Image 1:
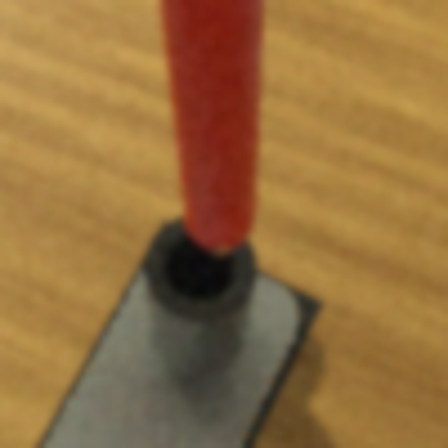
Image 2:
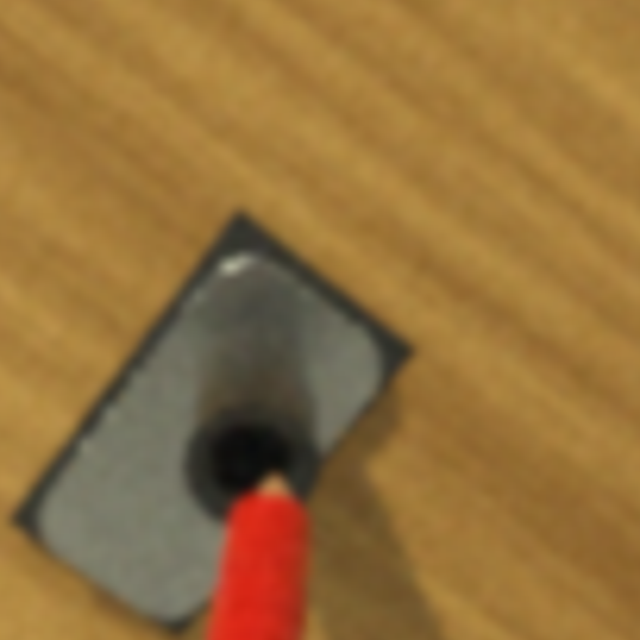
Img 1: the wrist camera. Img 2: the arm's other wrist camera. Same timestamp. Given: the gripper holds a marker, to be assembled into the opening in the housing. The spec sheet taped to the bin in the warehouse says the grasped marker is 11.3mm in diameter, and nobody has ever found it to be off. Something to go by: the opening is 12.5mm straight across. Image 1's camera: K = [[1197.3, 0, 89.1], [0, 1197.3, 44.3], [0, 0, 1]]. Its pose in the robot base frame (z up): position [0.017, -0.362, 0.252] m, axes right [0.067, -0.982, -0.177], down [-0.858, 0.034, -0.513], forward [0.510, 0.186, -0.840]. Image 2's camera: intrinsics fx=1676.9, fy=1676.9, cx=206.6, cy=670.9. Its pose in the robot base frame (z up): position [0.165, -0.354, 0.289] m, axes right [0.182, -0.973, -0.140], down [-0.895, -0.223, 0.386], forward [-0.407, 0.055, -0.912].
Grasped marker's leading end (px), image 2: (275,479)
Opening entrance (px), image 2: (251,468)
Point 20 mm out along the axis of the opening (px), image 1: (202,229)
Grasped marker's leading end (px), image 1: (221,253)
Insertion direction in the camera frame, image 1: [0.07, 0.46, 0.88]
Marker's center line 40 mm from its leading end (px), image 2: (261,595)

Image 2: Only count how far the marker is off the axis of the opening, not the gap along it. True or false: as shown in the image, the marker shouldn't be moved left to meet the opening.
False

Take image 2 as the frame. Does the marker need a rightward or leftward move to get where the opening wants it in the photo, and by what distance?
Leftward, 3.6 mm
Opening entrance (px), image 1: (200,266)
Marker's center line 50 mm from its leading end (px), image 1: (217,139)
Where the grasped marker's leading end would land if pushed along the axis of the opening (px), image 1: (220,262)
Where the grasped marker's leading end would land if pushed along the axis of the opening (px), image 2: (275,466)

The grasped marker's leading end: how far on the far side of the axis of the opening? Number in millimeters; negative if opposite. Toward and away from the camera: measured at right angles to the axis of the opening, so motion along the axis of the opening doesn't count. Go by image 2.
-0.3

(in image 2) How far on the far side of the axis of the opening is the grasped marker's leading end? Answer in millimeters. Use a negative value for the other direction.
-0.3
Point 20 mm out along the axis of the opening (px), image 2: (249,519)

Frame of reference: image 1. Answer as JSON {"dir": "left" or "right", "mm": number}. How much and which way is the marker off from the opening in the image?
{"dir": "right", "mm": 3.4}

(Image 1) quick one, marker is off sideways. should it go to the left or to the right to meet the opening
to the left
